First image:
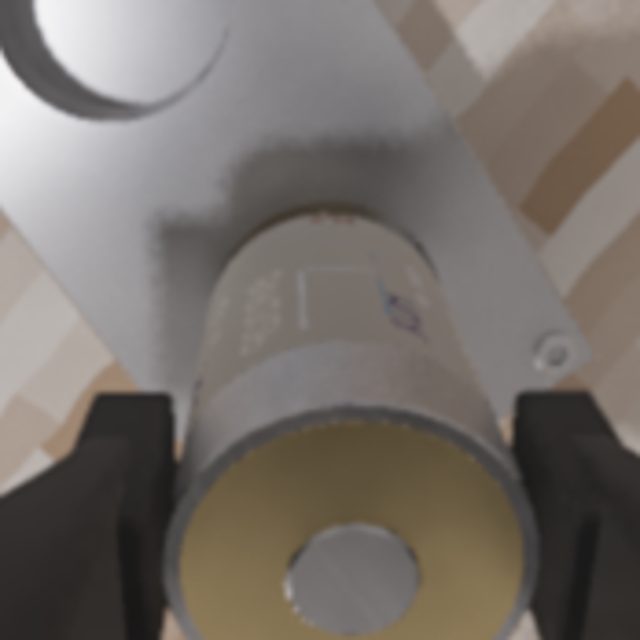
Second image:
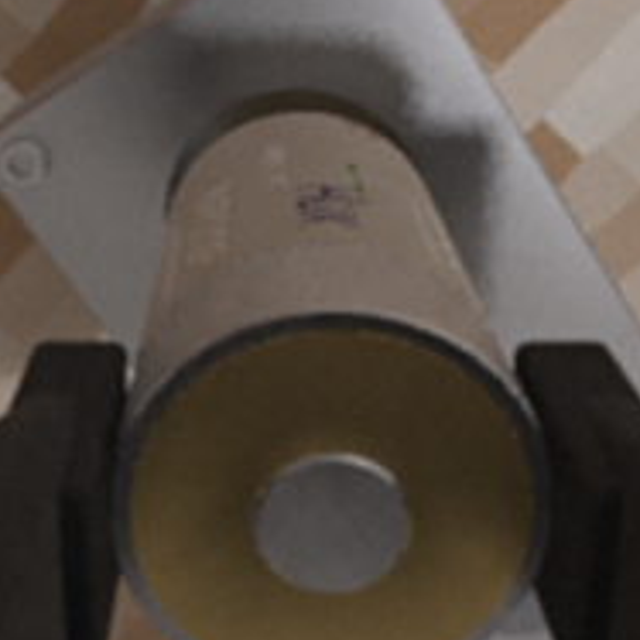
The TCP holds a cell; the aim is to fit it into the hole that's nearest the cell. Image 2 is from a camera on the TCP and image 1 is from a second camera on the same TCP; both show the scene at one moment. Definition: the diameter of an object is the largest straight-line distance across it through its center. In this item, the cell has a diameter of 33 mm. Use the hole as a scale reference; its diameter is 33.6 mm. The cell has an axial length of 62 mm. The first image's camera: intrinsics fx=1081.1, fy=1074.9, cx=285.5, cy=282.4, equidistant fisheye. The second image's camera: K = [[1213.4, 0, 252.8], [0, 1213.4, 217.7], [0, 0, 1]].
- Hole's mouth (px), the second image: (295, 218)
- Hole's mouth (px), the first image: (328, 313)
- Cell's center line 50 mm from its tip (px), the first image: (346, 512)
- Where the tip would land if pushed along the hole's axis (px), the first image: (322, 309)
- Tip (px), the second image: (300, 244)
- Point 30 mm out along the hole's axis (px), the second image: (286, 307)
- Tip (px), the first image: (327, 329)
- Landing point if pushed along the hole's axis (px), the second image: (302, 222)

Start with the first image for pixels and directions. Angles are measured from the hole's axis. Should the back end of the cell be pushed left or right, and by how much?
Right, 3.5°

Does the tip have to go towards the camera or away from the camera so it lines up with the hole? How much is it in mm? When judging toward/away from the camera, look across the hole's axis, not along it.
Away, 0.8 mm

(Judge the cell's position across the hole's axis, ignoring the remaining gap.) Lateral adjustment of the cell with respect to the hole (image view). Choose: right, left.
Right

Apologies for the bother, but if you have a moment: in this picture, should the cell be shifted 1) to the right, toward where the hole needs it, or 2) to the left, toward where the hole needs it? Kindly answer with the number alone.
1
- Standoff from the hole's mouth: 8.4 mm
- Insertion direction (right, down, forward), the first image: [-0.06, -0.30, 0.95]
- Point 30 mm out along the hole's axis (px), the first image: (353, 396)
